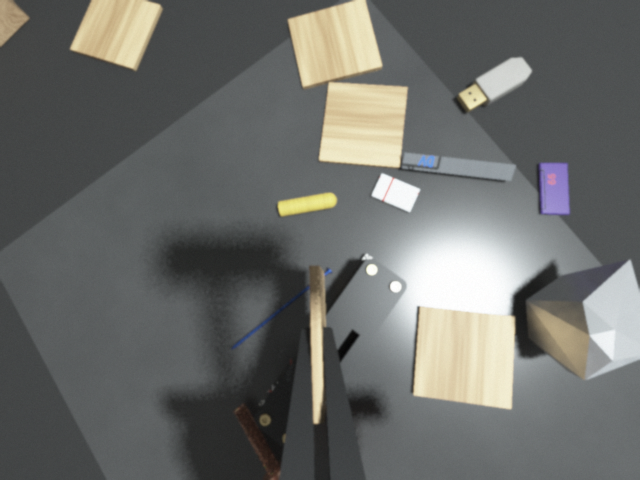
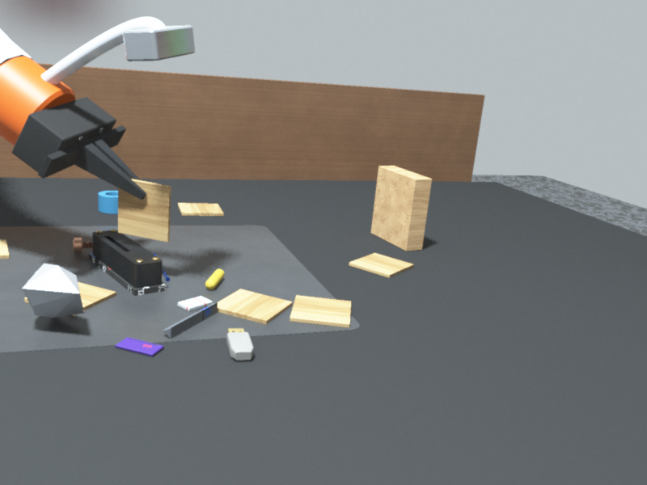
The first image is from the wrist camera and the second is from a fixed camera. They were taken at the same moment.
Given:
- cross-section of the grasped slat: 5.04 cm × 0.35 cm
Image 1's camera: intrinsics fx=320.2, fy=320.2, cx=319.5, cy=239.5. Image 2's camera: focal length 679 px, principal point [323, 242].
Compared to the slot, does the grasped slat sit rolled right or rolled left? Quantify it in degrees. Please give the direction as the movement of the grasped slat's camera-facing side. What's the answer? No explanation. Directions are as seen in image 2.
right, 38°
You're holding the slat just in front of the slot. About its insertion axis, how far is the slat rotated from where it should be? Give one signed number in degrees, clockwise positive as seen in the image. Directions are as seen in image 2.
-38°
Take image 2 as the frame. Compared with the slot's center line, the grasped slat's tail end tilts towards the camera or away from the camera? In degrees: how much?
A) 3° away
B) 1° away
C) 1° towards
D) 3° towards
D
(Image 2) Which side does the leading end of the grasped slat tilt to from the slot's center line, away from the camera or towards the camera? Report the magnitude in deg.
away, 3°
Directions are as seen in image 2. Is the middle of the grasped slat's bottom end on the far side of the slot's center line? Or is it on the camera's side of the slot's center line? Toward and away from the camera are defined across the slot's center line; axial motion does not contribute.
camera's side
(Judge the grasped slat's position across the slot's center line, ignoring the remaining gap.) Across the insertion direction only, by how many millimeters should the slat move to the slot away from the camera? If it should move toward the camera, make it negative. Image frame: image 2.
+12.3 mm
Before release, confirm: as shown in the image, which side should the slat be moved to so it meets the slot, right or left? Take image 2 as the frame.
Left
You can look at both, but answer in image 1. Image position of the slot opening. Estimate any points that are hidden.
[327, 373]
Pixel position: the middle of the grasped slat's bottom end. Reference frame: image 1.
[322, 323]
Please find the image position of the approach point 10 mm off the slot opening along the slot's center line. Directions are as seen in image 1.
[325, 379]
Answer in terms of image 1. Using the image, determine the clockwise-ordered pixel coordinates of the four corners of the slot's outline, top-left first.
[352, 328], [360, 334], [301, 418], [293, 411]
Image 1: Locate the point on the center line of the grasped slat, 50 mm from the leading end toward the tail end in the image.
[316, 340]
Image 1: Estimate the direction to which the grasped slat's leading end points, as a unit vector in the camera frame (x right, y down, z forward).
[0.05, 0.14, 0.99]
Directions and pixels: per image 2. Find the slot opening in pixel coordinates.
[117, 243]
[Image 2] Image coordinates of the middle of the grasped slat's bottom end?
[143, 236]
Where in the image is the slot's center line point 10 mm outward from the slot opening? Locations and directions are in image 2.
[117, 233]
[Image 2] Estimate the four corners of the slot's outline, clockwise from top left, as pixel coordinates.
[103, 236], [108, 235], [131, 251], [125, 251]
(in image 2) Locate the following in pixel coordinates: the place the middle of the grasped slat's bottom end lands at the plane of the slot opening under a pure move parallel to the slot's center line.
[143, 247]
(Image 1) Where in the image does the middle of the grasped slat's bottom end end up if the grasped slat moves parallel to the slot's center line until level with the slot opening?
[324, 320]
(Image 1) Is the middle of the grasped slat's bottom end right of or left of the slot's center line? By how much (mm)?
left, 1.5 mm
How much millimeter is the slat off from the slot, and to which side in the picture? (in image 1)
1.5 mm to the left
